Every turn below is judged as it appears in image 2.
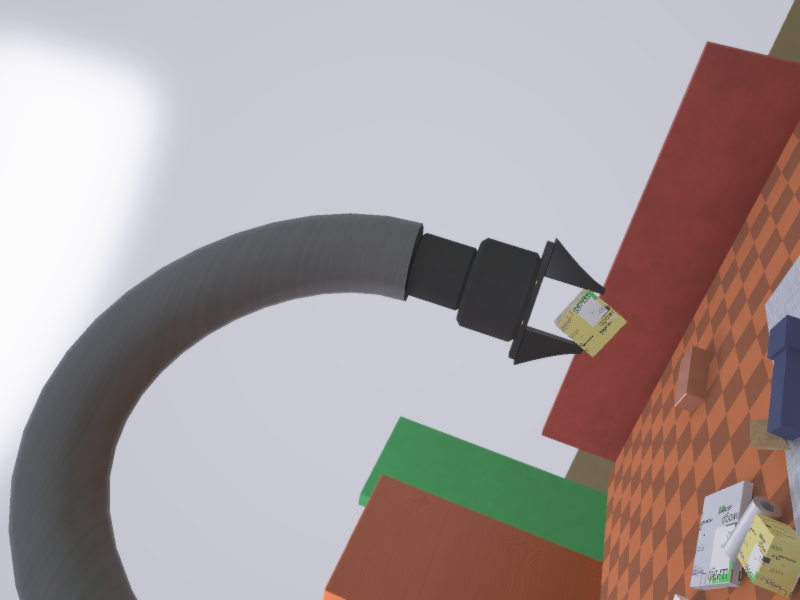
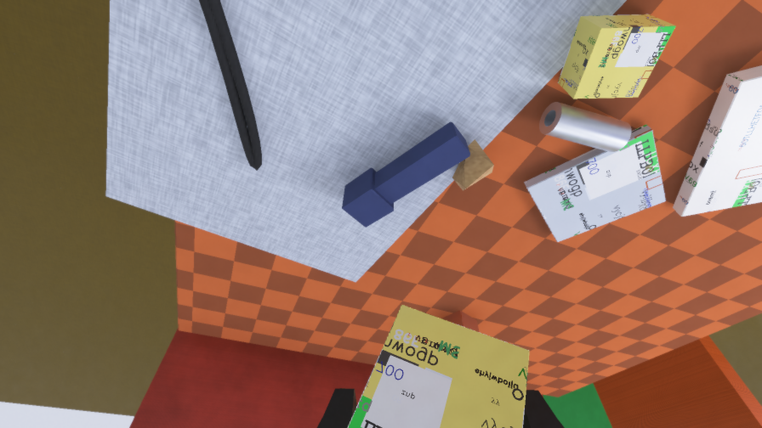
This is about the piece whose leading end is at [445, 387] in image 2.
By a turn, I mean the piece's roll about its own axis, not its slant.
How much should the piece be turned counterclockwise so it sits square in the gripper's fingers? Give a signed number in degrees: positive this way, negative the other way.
23

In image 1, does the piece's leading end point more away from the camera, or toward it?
toward
